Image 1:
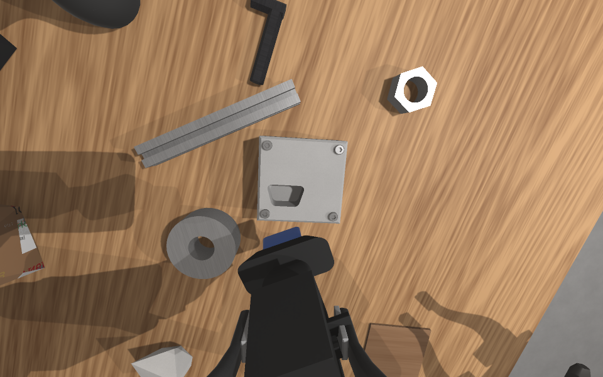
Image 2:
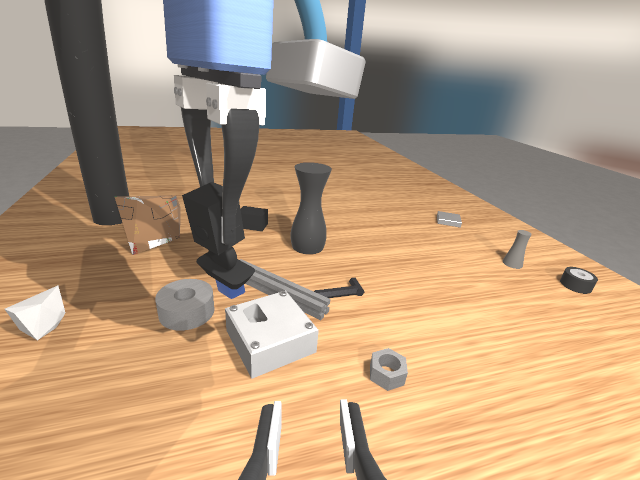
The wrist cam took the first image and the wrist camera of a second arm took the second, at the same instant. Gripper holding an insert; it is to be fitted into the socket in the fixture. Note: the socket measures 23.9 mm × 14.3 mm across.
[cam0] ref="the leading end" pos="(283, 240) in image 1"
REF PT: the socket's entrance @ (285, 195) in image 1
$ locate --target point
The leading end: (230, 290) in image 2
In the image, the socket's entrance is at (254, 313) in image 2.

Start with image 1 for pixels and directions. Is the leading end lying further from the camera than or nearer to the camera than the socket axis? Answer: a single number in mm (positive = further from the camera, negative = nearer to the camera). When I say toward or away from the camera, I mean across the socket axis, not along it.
18.4
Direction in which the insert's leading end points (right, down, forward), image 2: [0.00, 0.81, 0.59]
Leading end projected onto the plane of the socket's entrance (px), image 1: (284, 222)
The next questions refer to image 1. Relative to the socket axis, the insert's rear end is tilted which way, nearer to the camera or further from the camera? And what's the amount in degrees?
Further, 8°
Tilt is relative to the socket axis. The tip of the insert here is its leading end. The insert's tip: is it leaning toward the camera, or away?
toward
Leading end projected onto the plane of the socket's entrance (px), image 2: (232, 320)
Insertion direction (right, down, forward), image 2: [-0.08, 0.88, 0.47]
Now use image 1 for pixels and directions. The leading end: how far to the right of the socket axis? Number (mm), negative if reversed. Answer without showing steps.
-0.3
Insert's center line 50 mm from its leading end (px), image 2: (218, 235)
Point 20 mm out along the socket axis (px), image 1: (285, 204)
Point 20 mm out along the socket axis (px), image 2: (254, 293)
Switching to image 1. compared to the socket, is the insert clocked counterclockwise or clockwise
counterclockwise
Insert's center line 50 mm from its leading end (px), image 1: (291, 309)
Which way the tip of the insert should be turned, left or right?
It should be turned to the right.
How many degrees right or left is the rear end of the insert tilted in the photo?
4° right.
